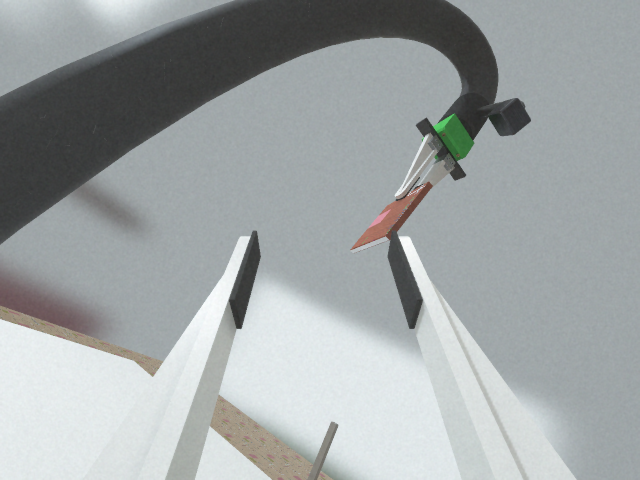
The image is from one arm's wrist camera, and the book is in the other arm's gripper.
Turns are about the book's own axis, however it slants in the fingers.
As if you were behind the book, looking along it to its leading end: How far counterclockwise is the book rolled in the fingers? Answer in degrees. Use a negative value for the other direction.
-9
